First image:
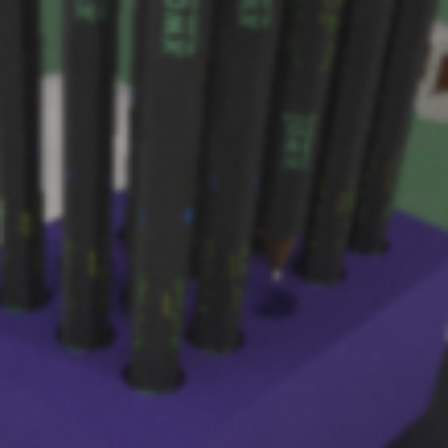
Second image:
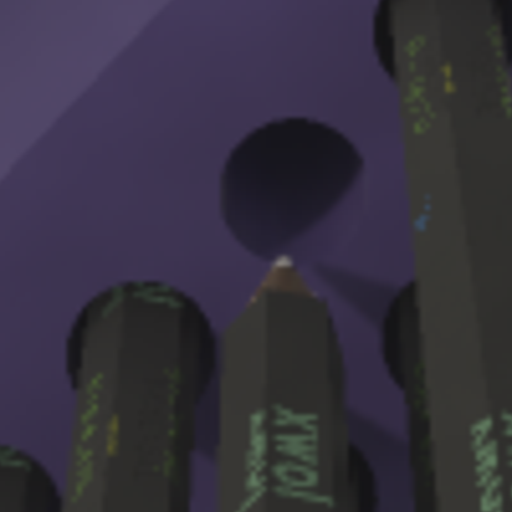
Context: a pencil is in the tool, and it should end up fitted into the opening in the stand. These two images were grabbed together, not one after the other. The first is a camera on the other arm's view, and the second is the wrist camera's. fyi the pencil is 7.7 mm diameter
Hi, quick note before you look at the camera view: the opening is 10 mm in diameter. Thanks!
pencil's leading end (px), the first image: (273, 280)
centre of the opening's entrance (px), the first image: (269, 301)
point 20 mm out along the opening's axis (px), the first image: (285, 198)
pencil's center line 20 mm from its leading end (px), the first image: (288, 176)
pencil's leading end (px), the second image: (283, 262)
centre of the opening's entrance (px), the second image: (294, 191)
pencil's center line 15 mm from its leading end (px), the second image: (283, 388)
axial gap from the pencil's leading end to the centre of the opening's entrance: 1.9 mm
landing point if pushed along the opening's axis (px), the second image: (283, 248)
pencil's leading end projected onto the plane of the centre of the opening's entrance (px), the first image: (271, 289)

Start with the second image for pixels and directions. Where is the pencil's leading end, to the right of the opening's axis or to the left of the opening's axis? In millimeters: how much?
0.8 mm left

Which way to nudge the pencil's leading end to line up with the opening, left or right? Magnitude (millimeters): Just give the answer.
0.8 mm right

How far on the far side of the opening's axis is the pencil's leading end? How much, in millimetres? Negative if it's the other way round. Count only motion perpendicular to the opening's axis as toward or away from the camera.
3.8

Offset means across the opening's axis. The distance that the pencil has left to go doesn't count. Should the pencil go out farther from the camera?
No

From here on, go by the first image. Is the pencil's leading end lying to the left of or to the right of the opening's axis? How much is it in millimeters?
0.0 mm
